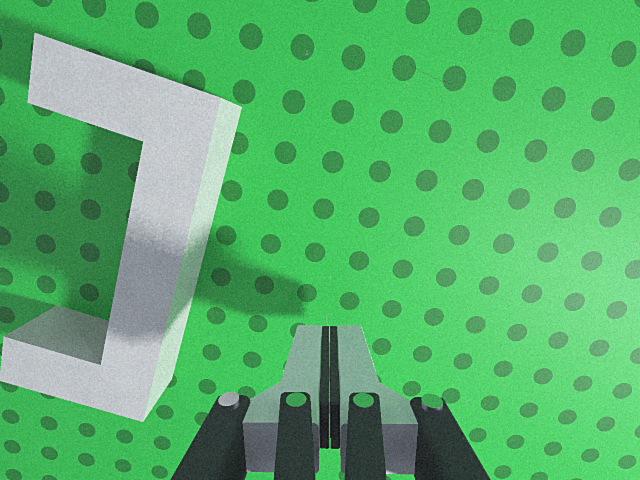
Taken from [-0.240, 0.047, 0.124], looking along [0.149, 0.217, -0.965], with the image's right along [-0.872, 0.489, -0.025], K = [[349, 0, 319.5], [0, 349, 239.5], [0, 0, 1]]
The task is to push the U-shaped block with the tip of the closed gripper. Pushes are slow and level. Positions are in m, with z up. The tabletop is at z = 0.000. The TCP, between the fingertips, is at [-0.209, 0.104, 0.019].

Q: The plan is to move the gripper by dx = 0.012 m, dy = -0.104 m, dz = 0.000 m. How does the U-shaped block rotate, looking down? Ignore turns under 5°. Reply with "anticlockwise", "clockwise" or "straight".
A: anticlockwise
